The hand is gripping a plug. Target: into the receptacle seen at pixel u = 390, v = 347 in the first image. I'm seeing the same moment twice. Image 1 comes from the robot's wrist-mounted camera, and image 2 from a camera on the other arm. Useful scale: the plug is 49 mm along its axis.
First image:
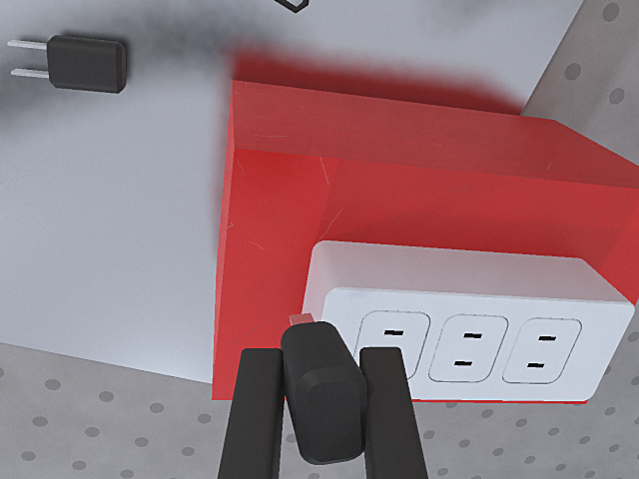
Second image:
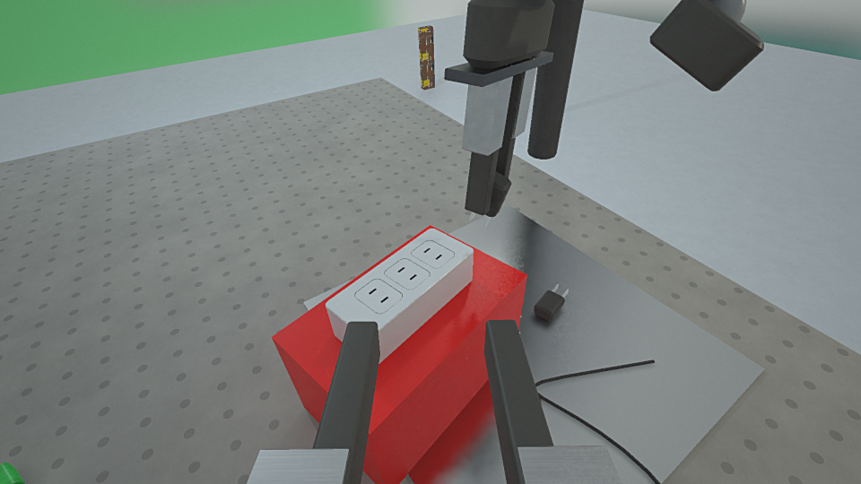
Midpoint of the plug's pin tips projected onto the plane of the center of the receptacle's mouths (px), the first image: [294, 301]
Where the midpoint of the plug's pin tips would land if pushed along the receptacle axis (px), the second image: [477, 240]
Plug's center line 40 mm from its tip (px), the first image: [326, 401]

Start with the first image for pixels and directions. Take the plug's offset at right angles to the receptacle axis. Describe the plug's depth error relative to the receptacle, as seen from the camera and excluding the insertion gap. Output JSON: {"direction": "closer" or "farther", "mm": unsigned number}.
{"direction": "closer", "mm": 30.5}

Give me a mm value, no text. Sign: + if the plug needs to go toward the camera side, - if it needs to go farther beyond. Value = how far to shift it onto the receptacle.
-30.5
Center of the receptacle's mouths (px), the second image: [432, 253]

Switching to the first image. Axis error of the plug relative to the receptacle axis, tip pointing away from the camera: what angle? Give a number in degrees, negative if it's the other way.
+15
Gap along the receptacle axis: 18.3 mm
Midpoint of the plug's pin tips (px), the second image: [478, 222]

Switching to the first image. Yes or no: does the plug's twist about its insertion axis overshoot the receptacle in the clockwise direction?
No
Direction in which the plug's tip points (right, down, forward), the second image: [-0.18, 0.63, 0.76]
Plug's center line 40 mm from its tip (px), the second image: [493, 186]

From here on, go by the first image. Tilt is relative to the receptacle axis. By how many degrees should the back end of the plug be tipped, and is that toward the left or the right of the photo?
6°, toward the left.

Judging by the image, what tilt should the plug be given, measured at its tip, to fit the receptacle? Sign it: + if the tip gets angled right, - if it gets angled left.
6°
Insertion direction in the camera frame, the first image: [-0.14, -0.47, 0.87]
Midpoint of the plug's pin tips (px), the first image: [301, 336]
